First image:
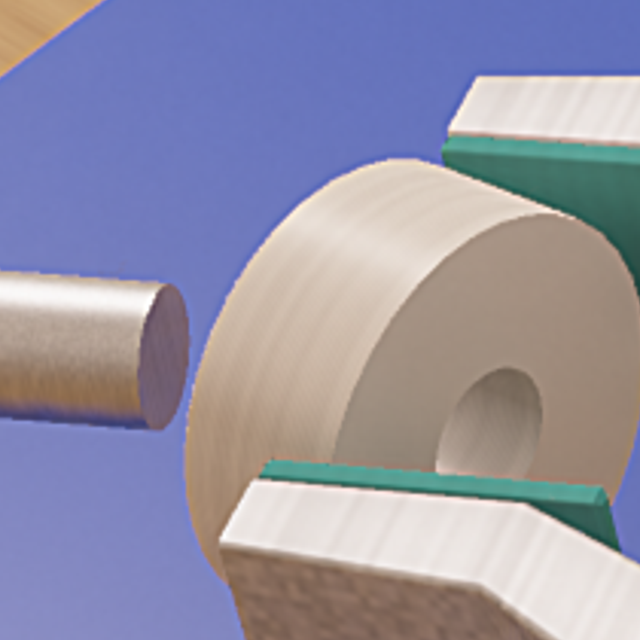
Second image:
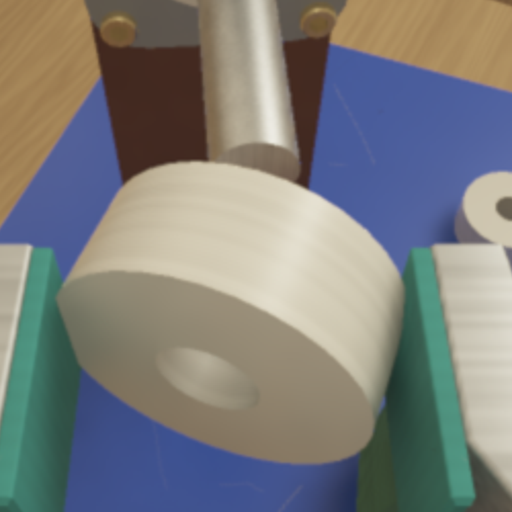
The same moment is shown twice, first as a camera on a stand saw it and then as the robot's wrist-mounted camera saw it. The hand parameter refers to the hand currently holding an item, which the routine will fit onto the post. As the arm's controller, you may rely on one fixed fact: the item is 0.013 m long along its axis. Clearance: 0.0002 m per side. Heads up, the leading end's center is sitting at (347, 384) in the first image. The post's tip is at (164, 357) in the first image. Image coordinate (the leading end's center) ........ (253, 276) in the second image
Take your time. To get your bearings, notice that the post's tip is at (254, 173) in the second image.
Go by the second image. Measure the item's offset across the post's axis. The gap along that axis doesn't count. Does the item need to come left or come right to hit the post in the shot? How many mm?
Right, 1.4 mm
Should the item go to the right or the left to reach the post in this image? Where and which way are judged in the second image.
The right
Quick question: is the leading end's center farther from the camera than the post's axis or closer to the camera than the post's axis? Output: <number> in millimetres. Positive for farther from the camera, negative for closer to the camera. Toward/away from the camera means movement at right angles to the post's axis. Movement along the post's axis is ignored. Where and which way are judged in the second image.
-0.2
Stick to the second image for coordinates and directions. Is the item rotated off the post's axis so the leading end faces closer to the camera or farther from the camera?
farther
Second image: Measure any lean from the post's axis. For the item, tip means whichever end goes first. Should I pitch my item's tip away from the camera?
No.
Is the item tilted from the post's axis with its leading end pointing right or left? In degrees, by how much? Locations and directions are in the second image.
24 deg right
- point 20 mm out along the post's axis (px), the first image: (442, 379)
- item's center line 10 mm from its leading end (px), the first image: (457, 429)
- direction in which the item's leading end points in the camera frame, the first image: [-0.81, -0.28, 0.51]
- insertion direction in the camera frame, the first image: [-0.98, -0.07, 0.18]
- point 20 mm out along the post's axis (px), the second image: (272, 329)
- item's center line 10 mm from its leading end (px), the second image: (218, 355)
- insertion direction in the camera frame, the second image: [-0.07, -0.87, 0.49]
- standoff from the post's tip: 13.7 mm
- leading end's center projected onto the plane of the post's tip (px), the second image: (242, 173)
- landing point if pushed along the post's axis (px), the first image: (157, 369)
